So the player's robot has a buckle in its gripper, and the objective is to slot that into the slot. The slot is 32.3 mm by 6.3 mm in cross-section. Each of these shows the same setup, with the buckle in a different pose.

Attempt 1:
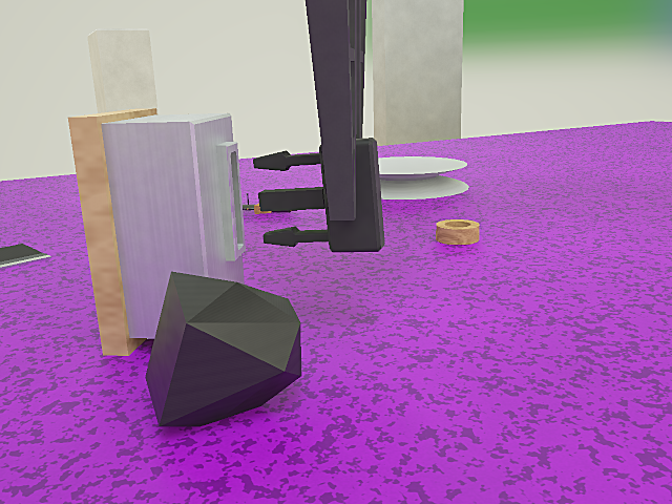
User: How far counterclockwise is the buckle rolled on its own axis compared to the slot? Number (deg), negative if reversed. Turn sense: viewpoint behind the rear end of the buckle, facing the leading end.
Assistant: 0

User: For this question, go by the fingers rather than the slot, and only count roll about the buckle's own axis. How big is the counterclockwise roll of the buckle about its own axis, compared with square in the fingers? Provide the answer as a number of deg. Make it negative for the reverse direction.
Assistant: 0

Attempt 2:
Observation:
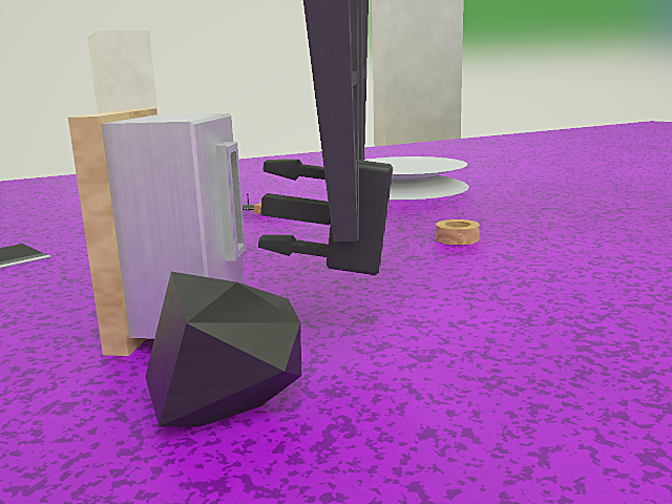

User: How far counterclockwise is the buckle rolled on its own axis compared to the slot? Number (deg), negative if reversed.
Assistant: +2

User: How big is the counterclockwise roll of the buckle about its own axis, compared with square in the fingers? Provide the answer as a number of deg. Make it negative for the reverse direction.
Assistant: -1
